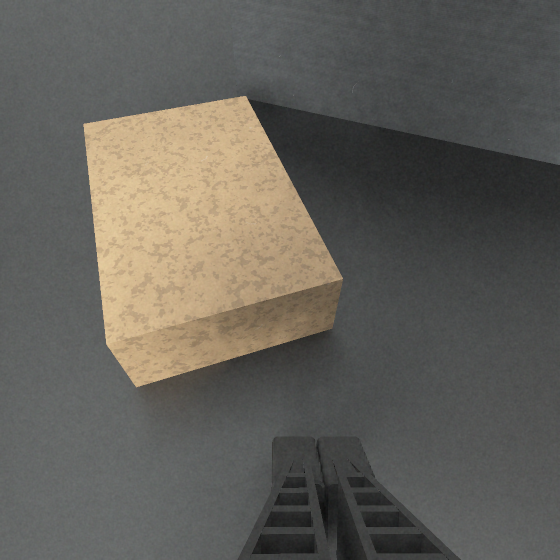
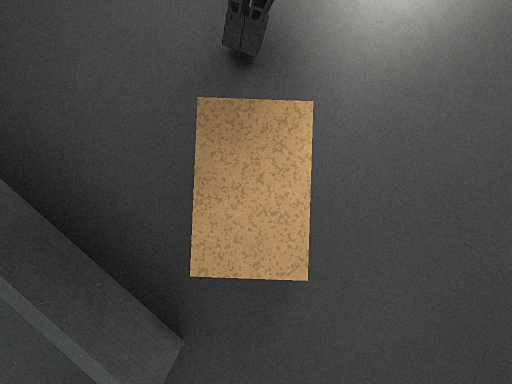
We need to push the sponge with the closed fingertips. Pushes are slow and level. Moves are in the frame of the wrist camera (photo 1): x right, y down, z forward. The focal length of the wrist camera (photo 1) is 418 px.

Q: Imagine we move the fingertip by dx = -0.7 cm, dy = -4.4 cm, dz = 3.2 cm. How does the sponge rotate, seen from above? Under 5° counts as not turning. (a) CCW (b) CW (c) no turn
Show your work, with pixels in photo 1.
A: The push goes from (315, 464) to (286, 287).
In photo 1, it goes mostly up.
The center of mass is at (199, 219). Projected to the push's height, it's at (201, 230).
The push's line passes right of the center of mass.
Pushing up, right of the center of mass, turns it counterclockwise.
Answer: a
